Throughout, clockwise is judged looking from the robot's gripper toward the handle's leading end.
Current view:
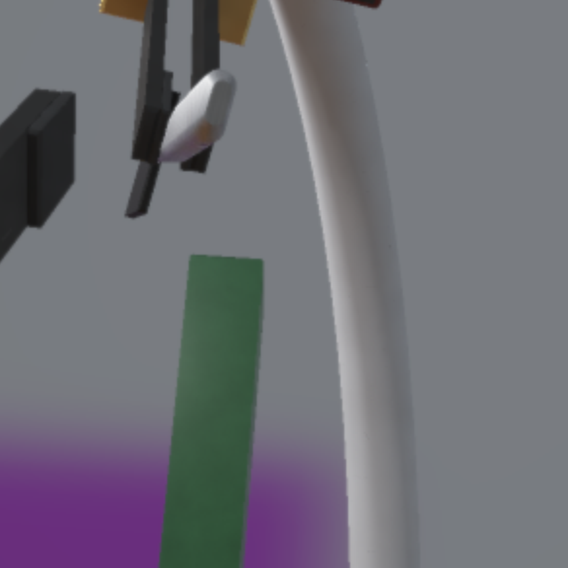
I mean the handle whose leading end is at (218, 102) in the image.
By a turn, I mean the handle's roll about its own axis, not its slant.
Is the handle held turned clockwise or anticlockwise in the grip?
anticlockwise
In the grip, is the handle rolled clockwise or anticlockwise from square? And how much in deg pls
5° anticlockwise
